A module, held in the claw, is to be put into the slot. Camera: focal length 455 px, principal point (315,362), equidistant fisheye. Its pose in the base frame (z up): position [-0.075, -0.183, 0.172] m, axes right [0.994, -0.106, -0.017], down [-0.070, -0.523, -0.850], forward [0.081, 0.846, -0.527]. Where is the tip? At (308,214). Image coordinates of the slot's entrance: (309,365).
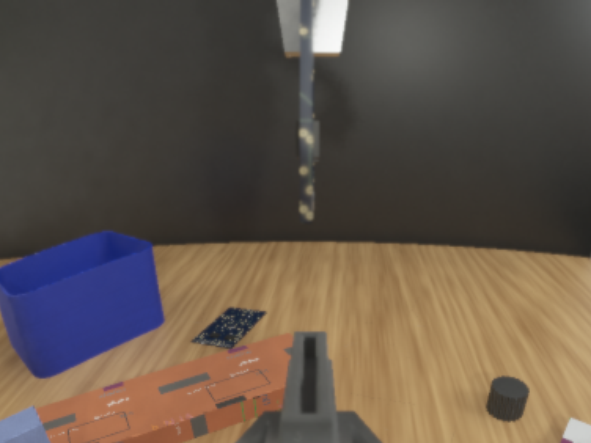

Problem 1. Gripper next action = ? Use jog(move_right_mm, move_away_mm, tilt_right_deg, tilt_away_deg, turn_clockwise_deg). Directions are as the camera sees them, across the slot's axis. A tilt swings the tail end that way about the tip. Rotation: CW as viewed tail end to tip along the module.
jog(0.0, 0.0, 0, 0, 0)

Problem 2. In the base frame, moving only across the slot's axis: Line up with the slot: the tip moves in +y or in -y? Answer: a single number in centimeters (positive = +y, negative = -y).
0.00

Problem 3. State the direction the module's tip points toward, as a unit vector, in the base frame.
[-0.03, -0.16, -0.99]
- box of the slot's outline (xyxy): [298, 334, 316, 411]
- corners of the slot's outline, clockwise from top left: (304,334), (316,334), (316,411), (298,411)
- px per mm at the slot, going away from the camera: 2.0
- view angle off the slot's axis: 67°
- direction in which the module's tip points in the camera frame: [0.00, 0.93, 0.38]
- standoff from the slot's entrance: 2.91 cm
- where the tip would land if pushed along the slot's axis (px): (309,365)
